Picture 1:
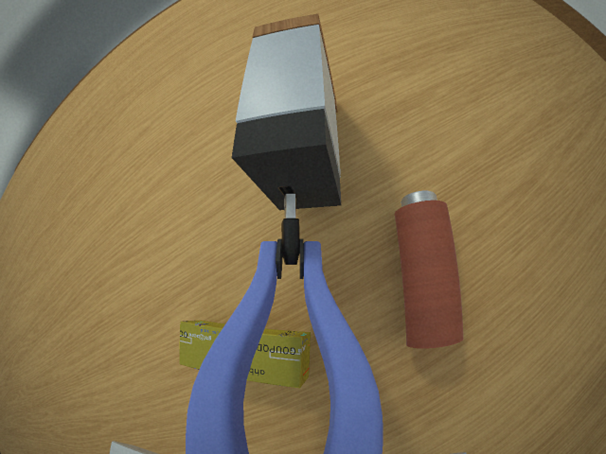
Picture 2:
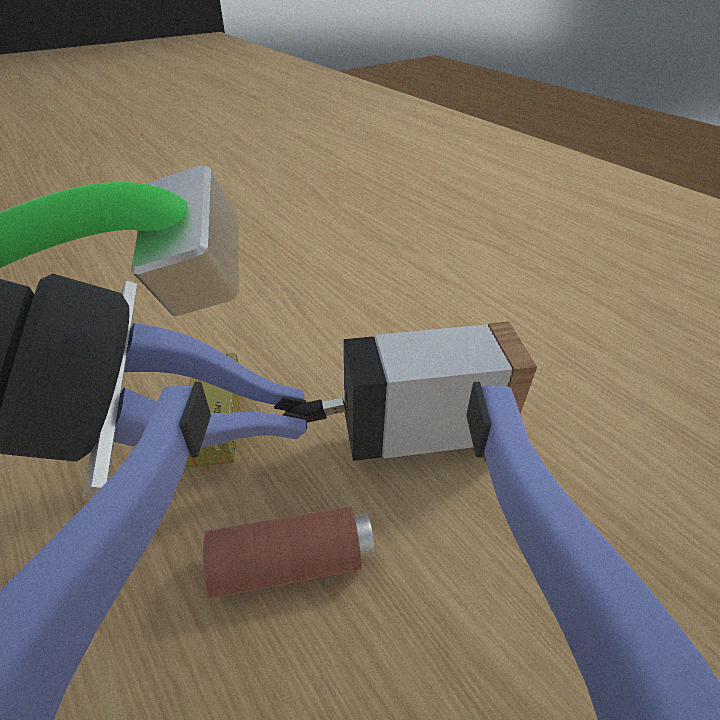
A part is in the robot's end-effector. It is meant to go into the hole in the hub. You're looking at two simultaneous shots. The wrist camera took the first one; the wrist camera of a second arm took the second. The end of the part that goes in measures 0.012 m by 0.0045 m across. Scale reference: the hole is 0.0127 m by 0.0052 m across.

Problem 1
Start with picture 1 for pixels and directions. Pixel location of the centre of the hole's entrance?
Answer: [287, 192]
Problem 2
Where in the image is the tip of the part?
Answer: [289, 196]
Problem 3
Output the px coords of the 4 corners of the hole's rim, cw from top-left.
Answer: [278, 187], [289, 186], [296, 196], [286, 197]
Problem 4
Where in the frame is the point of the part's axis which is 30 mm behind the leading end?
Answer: [290, 258]
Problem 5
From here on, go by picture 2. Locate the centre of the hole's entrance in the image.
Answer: [346, 401]
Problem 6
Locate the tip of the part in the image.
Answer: [344, 404]
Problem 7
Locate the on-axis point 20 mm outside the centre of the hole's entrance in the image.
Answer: [311, 405]
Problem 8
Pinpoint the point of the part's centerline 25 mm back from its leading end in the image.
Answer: [301, 413]
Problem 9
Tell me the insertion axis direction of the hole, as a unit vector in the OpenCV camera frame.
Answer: [0.99, -0.10, 0.12]
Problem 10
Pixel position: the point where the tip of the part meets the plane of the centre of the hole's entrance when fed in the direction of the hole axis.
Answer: [347, 404]
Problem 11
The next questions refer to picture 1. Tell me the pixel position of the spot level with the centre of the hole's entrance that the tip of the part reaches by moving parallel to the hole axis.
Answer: [289, 193]
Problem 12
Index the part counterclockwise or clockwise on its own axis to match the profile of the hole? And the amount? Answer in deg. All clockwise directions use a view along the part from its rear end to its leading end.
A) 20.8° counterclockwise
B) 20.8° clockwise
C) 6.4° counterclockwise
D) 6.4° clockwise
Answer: A
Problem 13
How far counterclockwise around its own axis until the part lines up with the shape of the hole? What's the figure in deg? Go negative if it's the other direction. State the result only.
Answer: 20.8
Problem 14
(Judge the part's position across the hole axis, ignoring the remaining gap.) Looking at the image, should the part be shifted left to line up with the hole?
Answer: Yes
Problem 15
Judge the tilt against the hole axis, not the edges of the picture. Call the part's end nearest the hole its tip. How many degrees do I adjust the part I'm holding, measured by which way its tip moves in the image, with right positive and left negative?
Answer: 1.8°
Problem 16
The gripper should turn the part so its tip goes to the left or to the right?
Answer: So the tip goes to the right.
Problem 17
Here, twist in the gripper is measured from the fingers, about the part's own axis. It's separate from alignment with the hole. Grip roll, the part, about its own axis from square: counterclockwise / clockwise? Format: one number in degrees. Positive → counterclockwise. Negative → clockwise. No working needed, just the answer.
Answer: -8.2
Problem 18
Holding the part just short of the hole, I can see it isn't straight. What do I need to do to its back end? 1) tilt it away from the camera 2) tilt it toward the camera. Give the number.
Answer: 2
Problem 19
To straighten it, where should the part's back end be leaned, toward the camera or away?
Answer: It should be leaned toward the camera.
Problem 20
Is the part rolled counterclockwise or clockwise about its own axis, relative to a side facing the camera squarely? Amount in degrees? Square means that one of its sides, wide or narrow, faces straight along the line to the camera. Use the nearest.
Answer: clockwise, 5.5°
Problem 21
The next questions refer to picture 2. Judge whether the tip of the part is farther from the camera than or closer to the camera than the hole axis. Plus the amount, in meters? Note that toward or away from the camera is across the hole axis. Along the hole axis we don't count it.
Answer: farther, 0.001 m
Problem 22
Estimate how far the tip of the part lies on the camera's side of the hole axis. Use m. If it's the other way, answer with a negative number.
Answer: -0.001
